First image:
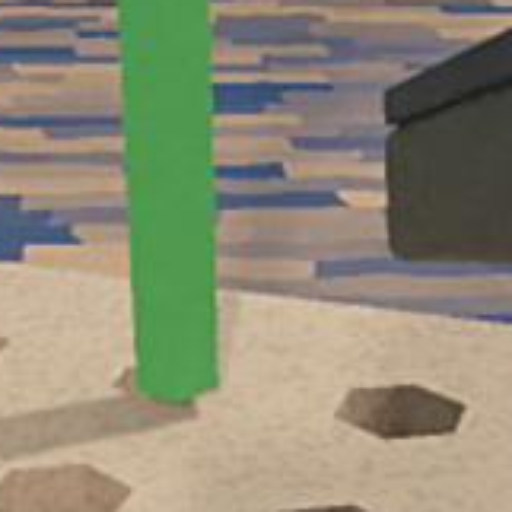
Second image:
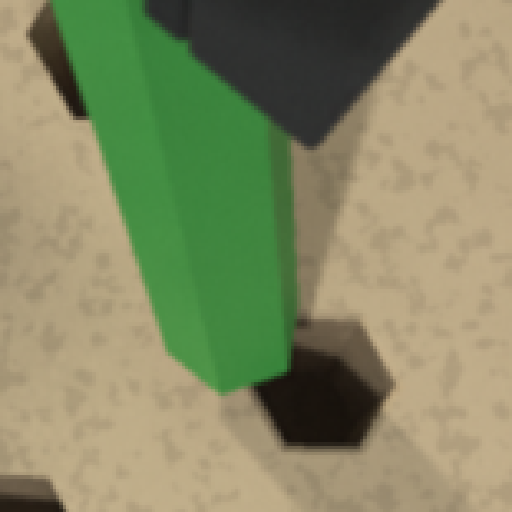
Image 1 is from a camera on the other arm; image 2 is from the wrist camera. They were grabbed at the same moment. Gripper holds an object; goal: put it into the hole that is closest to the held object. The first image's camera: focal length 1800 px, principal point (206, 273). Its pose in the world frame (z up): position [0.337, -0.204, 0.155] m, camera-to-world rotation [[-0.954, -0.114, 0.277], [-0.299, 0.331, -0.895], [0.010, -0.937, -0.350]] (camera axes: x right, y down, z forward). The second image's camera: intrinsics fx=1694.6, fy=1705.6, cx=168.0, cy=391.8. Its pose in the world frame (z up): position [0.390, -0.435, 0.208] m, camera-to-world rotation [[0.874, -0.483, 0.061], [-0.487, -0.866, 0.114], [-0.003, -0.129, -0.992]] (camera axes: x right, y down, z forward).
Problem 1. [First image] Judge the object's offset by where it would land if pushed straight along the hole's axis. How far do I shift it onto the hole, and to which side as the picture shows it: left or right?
2.6 mm to the left

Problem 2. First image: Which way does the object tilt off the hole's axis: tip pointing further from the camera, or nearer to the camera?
Further

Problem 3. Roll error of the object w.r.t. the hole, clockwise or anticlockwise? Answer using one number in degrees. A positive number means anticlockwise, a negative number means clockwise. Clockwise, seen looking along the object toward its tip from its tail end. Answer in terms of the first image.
21

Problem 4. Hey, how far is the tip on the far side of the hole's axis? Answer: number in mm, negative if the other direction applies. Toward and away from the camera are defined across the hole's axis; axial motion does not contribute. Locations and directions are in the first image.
-9.1

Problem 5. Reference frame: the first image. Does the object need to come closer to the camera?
No.
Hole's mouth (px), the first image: (157, 377)
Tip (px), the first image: (176, 378)
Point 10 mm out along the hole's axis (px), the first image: (157, 311)
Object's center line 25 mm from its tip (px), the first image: (170, 214)
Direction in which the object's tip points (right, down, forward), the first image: [0.02, 0.87, 0.49]
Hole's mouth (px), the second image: (323, 381)
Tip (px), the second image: (233, 329)
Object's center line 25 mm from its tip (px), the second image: (215, 233)
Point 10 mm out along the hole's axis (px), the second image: (333, 366)
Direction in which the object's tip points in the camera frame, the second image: [0.09, 0.25, 0.96]
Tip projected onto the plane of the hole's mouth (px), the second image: (231, 336)
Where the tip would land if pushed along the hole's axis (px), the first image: (176, 404)

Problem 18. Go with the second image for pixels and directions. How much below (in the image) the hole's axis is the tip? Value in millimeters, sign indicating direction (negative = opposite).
-4.2

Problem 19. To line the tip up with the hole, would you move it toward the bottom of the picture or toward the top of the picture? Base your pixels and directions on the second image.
Down

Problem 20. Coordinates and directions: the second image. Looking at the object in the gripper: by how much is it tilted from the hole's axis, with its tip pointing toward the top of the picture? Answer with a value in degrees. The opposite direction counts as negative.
-7

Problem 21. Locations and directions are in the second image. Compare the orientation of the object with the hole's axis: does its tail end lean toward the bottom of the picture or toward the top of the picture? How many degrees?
7° up
